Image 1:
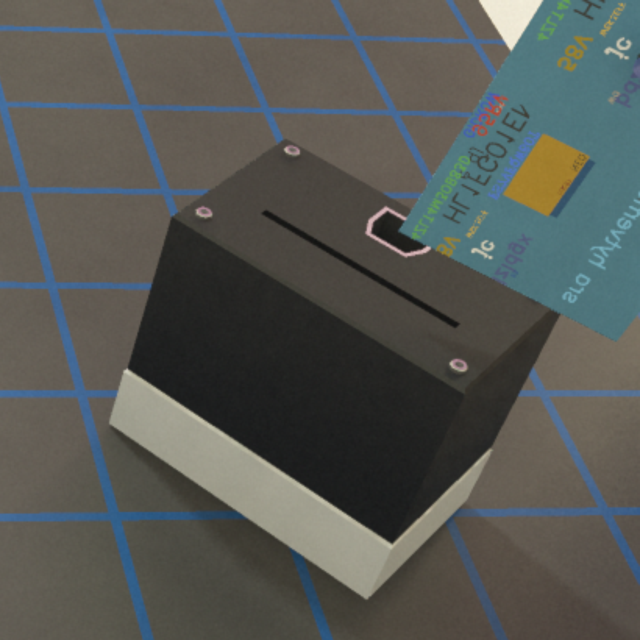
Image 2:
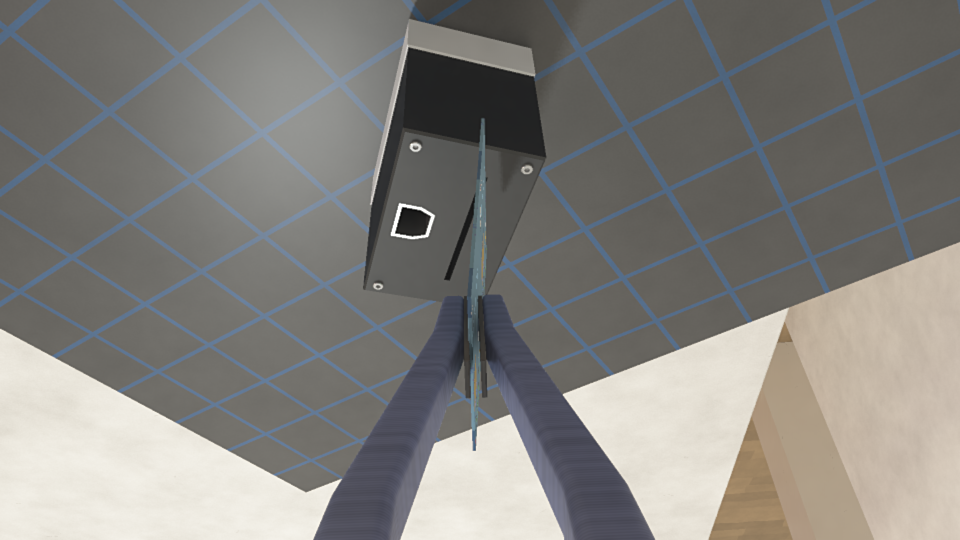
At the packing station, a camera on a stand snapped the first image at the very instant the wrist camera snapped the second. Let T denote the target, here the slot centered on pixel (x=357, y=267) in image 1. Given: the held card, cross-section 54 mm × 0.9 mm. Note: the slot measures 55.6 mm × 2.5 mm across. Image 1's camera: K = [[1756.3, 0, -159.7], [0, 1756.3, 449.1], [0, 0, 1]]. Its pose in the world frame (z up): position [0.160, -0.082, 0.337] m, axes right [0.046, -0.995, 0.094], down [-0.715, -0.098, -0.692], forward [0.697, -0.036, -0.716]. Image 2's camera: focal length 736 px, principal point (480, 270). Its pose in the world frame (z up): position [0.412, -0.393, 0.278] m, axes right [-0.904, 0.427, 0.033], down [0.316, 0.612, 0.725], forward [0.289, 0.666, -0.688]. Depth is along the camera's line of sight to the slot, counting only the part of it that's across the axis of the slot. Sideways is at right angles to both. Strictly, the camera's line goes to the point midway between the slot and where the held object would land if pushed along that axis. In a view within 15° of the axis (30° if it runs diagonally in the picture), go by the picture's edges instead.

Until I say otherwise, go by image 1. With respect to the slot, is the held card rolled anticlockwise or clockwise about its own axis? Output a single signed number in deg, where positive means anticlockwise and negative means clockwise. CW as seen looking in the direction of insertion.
+17
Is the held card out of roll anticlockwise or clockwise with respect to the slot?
Anticlockwise
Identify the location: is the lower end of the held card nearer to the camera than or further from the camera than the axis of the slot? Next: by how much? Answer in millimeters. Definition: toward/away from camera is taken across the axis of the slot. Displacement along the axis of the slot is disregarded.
Nearer, 7.2 mm
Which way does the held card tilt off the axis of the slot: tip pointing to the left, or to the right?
Left
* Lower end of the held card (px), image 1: (506, 285)
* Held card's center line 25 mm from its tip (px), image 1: (565, 201)
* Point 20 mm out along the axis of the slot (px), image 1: (384, 201)
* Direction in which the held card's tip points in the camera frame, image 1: [-0.25, 0.67, 0.70]
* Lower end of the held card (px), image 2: (484, 191)
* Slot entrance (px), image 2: (464, 232)
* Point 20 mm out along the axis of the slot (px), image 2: (465, 270)
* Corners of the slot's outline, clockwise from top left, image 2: (481, 176), (487, 177), (449, 280), (443, 279)
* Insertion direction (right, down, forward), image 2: [-0.03, -0.73, 0.69]
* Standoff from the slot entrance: 15.0 mm
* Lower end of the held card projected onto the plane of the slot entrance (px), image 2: (482, 163)
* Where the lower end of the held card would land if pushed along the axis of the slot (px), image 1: (483, 334)
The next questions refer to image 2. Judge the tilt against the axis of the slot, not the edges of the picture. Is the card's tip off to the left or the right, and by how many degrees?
The right, 4°
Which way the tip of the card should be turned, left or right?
It should be turned to the left.
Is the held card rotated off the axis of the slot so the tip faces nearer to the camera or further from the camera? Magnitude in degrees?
Further, 8 degrees
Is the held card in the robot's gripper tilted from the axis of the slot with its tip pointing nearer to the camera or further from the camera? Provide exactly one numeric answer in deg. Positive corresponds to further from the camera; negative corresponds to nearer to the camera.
+8
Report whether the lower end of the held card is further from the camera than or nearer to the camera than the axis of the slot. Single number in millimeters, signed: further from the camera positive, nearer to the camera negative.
-32.5
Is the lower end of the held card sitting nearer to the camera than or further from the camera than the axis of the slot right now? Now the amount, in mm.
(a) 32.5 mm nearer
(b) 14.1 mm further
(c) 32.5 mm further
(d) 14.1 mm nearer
a
